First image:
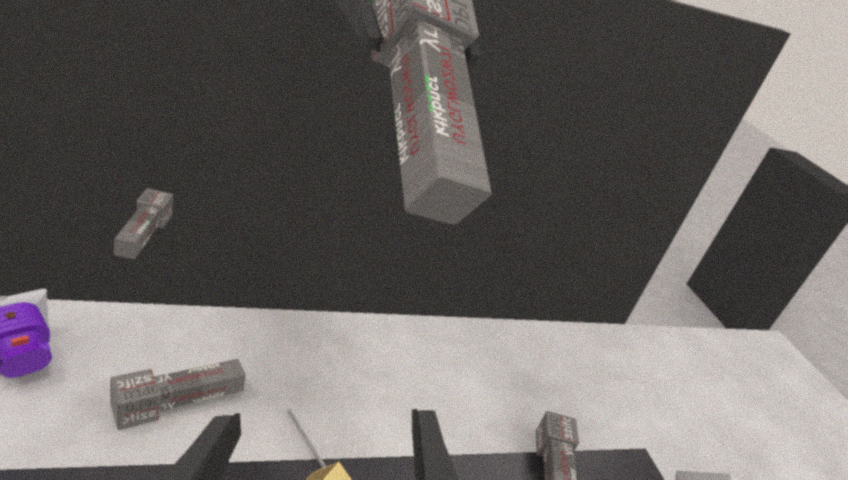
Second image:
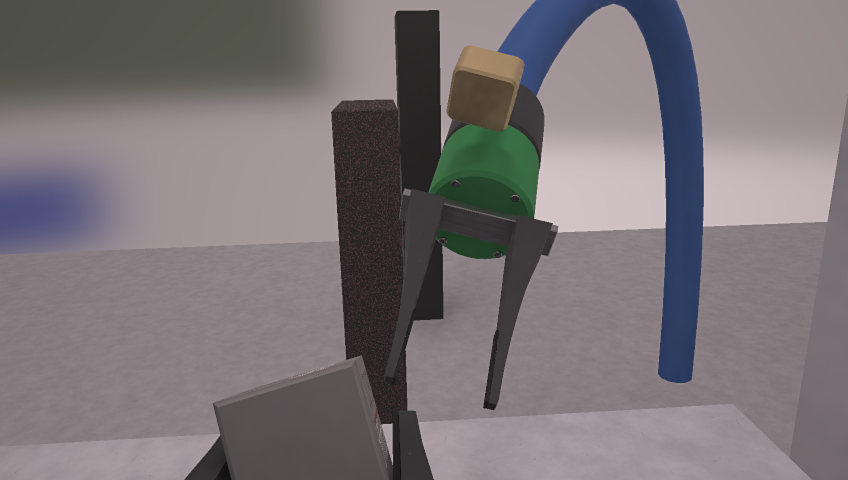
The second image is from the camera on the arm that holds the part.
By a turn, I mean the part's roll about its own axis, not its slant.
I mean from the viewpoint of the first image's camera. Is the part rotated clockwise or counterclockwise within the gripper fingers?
Clockwise
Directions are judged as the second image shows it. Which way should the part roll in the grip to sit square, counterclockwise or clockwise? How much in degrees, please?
Clockwise, 16 deg
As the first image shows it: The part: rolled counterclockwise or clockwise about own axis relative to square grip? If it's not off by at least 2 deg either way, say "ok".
Clockwise
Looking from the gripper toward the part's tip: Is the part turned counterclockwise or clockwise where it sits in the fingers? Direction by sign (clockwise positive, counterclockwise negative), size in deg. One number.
-16
